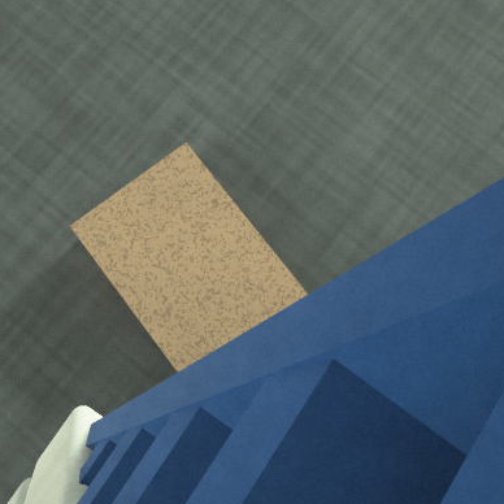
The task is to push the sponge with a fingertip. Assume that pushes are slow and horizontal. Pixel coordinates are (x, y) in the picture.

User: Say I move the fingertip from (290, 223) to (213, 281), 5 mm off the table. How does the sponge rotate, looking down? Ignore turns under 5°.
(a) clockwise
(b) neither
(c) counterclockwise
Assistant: a
